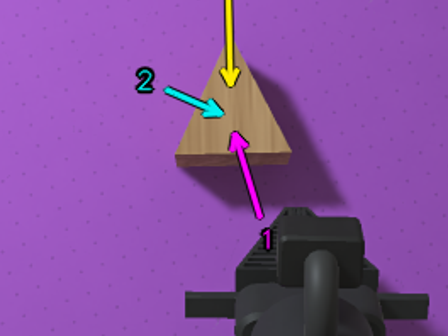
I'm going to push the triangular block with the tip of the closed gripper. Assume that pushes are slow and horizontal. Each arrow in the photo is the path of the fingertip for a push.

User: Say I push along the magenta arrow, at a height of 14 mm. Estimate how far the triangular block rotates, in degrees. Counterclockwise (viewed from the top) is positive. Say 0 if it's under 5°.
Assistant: 0
